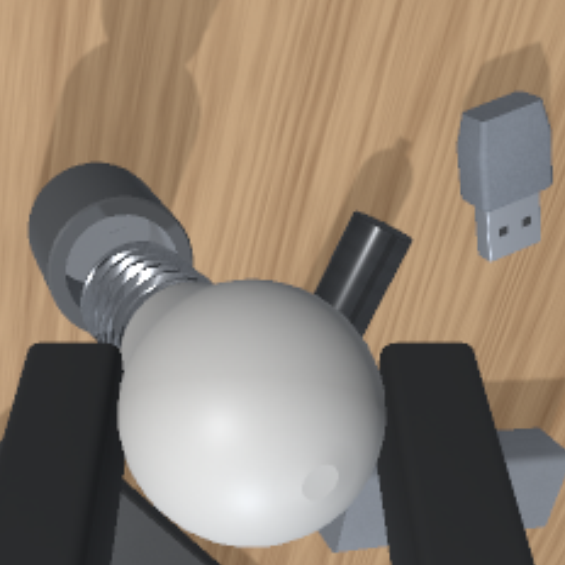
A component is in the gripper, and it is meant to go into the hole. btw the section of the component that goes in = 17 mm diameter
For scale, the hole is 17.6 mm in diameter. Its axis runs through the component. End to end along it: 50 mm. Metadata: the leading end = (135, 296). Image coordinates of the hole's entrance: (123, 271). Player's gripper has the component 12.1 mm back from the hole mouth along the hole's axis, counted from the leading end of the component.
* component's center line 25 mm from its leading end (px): (211, 372)
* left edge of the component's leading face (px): (83, 306)
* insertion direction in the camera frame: [-0.35, -0.51, 0.78]
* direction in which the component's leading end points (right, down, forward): [-0.46, -0.48, 0.74]
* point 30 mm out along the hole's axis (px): (180, 357)
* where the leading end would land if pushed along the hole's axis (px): (115, 265)
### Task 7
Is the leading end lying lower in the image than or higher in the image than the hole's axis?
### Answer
higher
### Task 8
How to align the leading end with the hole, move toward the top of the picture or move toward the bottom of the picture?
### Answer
down
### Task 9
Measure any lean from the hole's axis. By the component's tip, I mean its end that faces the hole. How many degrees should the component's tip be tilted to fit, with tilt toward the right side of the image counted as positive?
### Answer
7°
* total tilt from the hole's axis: 7°
